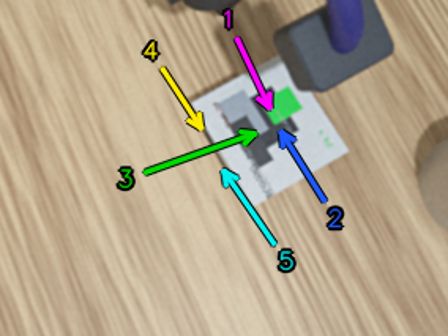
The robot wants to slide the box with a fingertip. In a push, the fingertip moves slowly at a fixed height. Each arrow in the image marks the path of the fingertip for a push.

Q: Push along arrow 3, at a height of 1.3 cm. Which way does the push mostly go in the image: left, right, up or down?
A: right

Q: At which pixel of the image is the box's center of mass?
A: (266, 130)

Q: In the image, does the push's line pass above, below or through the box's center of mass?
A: Through it

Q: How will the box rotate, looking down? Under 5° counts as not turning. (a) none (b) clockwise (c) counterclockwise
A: a
